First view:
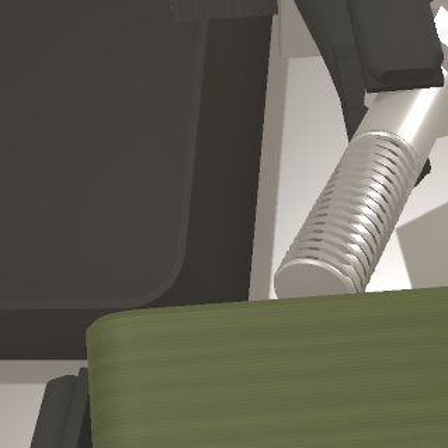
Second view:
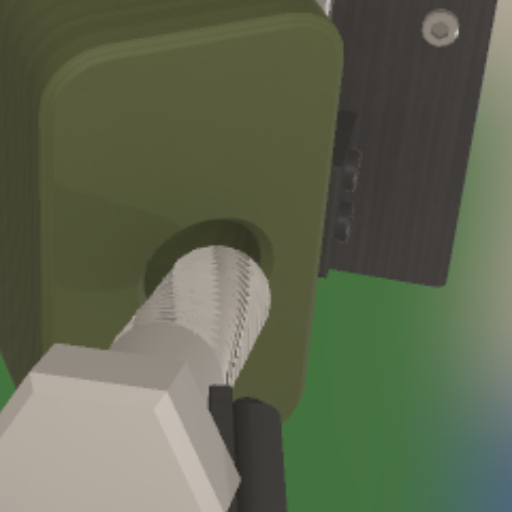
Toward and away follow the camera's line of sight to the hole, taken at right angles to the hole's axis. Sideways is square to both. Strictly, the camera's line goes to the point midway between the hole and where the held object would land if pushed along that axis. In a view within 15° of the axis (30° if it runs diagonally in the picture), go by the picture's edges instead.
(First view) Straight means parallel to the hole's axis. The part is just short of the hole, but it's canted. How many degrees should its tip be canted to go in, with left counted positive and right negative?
-23°

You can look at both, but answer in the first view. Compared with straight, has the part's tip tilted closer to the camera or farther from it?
Closer to the camera.

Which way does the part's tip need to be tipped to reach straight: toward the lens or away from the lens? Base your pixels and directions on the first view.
Away from the lens, by 35°.
